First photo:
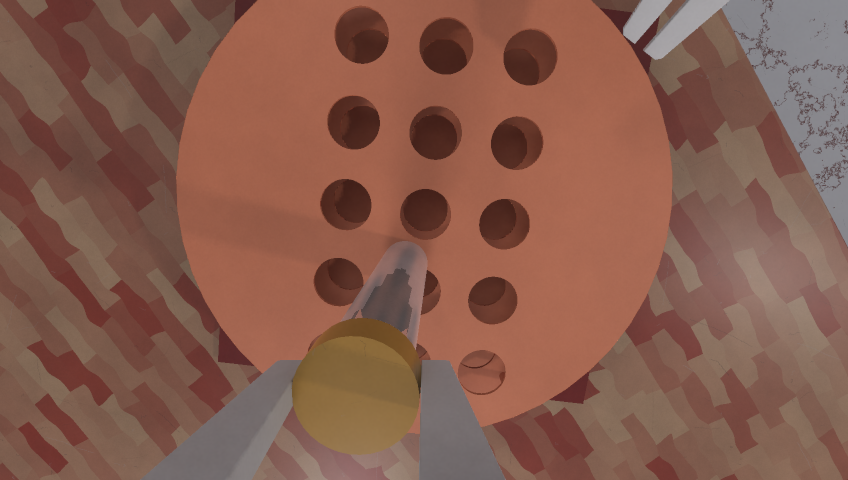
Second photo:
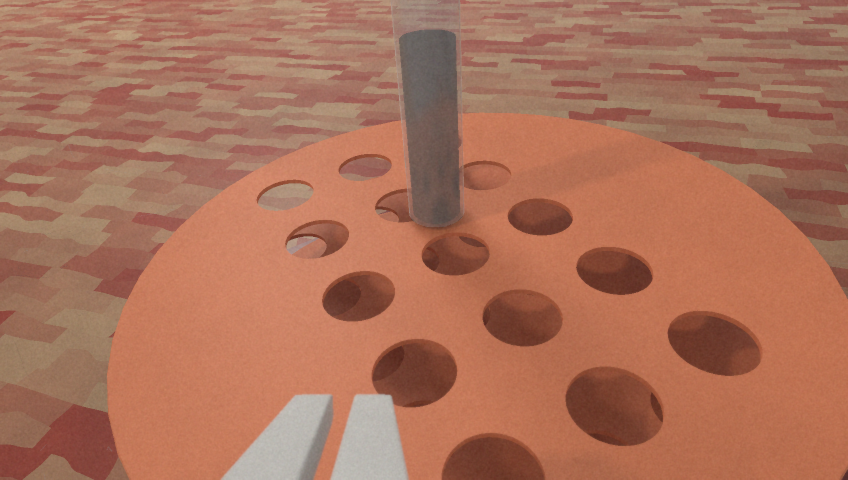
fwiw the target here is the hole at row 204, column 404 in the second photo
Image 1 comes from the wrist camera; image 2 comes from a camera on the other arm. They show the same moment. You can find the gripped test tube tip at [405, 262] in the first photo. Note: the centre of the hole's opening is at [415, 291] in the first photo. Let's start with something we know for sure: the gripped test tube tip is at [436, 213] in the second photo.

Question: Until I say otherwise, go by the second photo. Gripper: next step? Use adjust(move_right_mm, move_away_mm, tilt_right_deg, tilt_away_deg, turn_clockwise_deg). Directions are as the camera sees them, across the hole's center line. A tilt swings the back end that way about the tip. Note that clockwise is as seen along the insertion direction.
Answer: adjust(-12.8, 9.8, -1, -2, 0)
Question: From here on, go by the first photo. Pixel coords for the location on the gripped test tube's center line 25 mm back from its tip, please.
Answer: [400, 275]
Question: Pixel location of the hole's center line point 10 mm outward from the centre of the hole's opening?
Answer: [415, 297]
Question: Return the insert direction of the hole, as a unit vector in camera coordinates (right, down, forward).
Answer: [0.00, -0.16, 0.99]
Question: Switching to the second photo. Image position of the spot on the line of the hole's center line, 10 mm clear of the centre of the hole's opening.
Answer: [402, 184]
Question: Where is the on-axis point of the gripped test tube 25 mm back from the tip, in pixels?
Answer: [433, 158]
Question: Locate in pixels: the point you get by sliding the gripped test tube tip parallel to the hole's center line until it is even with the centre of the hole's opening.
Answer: [436, 214]
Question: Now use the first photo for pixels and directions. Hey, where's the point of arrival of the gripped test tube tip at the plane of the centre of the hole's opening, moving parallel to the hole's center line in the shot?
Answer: [405, 262]
